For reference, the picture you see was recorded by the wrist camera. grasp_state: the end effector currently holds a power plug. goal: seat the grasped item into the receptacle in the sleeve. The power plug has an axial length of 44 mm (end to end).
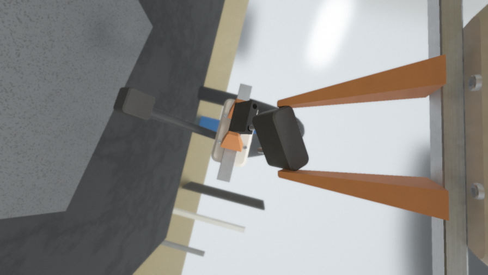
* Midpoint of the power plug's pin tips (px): (255, 139)
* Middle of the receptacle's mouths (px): (252, 117)
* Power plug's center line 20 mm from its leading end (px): (269, 138)
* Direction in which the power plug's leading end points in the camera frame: [-0.42, 0.01, 0.91]
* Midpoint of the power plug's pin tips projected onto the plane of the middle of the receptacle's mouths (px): (248, 138)
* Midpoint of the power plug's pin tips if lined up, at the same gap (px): (259, 116)
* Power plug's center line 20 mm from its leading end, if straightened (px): (273, 140)
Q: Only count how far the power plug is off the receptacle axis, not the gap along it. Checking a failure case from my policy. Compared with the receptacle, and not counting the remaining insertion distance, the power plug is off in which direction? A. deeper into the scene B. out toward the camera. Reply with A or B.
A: B
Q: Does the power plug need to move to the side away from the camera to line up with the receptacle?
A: Yes
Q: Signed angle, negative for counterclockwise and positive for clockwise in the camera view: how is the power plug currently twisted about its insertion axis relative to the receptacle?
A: -38°
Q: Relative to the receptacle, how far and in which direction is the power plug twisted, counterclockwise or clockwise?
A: It's twisted 38° counterclockwise.
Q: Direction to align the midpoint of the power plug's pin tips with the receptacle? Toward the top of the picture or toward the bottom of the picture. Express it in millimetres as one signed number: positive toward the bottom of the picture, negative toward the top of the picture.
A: -18
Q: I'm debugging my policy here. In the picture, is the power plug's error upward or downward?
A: Downward
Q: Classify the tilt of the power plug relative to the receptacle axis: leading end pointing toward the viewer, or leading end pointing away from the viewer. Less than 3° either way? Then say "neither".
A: Away
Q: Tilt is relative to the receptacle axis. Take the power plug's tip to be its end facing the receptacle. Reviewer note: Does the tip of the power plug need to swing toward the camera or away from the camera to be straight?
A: The tip needs to swing 12° toward the camera.
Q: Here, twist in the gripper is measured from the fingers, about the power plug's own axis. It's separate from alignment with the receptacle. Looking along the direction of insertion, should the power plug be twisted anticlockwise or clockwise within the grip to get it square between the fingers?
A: clockwise
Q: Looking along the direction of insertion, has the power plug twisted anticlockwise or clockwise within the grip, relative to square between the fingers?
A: anticlockwise
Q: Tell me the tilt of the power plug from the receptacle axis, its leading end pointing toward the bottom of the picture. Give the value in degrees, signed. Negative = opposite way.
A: 3
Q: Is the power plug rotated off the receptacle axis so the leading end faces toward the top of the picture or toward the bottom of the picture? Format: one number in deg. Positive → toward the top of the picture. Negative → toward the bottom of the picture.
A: -3
